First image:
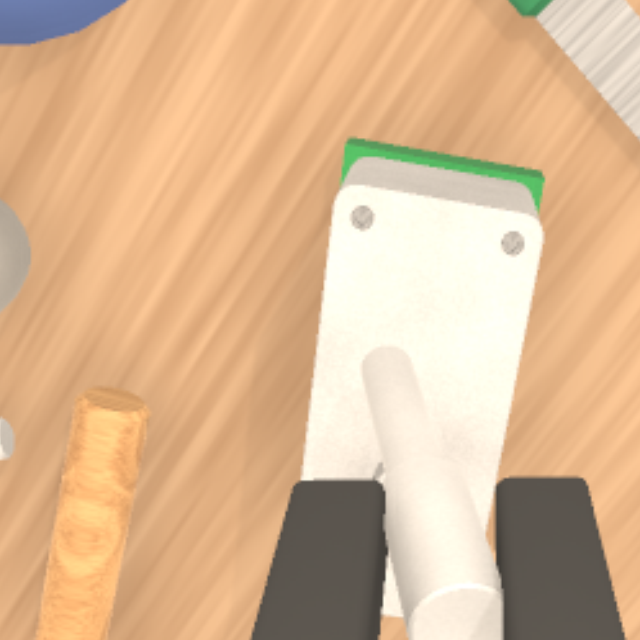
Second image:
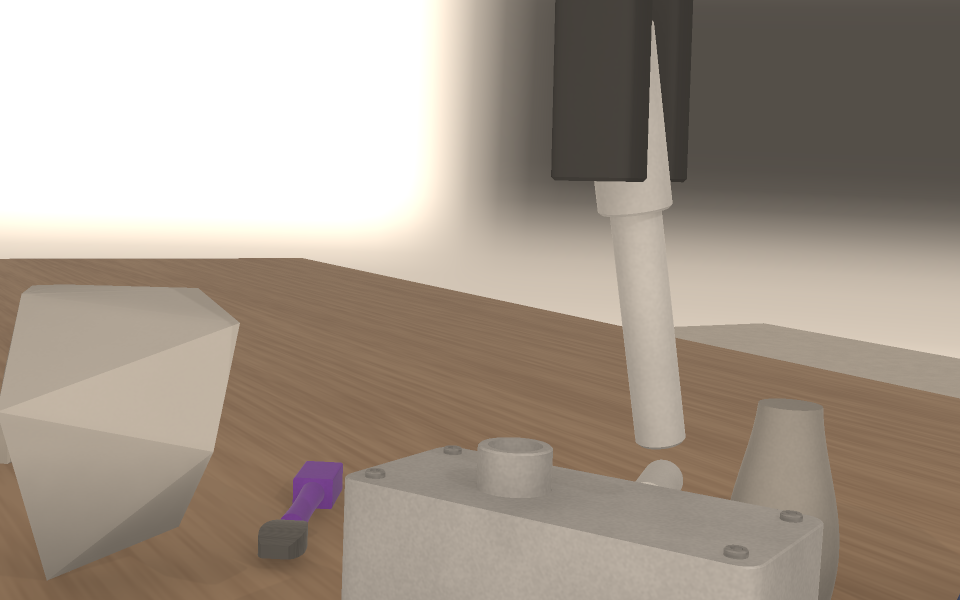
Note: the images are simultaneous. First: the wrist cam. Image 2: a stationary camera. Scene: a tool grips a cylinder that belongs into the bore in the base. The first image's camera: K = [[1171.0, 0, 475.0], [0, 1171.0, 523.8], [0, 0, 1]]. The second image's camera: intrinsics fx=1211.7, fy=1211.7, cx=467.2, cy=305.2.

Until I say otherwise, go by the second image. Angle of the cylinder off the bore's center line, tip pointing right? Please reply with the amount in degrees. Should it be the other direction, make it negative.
10
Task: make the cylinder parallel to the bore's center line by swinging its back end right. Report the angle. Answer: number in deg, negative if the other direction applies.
10
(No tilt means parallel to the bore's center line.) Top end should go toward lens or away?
away
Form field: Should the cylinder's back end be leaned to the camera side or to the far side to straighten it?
The back end should be leaned 7° to the far side.
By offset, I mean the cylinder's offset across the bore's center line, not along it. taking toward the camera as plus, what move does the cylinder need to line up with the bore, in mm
-5.6 mm
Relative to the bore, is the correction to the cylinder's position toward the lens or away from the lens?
Away from the lens
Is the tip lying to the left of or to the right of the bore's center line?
Right
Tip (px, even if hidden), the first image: (386, 368)
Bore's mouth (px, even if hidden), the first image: (408, 501)
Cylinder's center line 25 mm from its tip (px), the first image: (405, 433)
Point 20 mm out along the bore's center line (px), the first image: (404, 548)
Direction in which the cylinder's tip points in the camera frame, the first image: [-0.18, -0.53, 0.83]
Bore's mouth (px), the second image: (515, 445)
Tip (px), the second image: (660, 441)
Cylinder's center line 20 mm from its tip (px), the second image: (649, 340)
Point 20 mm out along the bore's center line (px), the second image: (520, 344)
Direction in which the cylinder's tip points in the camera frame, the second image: [0.14, 0.97, 0.22]
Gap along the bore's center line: 3.7 mm
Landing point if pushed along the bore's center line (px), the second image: (659, 461)
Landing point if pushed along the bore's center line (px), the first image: (387, 361)
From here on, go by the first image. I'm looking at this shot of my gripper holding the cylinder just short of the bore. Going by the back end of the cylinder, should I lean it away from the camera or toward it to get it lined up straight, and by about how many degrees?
Toward the camera, 5°
